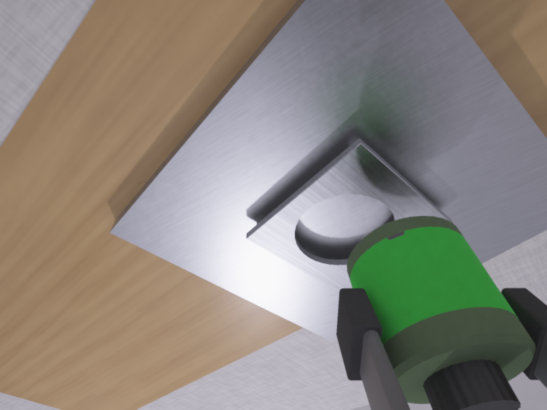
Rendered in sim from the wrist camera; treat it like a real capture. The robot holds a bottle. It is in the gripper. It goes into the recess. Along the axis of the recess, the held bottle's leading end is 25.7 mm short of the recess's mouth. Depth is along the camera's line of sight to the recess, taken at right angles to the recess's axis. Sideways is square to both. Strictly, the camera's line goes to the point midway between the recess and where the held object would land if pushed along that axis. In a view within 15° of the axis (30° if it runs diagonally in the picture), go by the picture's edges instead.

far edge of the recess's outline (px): [354, 263]
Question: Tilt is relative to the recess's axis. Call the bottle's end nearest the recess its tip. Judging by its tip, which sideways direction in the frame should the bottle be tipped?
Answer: Right
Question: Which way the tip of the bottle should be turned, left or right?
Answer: It should be turned to the right.
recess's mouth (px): [344, 232]
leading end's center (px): [401, 253]
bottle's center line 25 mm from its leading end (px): [425, 303]
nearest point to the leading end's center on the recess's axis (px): [353, 272]
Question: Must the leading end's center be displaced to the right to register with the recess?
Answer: no
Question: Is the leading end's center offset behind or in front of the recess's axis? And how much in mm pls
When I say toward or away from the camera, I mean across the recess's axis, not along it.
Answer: 5.6 mm in front
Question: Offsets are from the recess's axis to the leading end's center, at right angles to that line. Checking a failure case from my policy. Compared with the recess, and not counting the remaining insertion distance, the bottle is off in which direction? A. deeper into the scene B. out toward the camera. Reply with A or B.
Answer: B
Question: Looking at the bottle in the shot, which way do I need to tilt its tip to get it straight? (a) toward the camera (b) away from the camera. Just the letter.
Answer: b
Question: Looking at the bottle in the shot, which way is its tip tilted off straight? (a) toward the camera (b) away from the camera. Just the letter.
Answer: a
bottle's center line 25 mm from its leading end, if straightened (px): [419, 302]
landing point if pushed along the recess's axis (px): [387, 213]
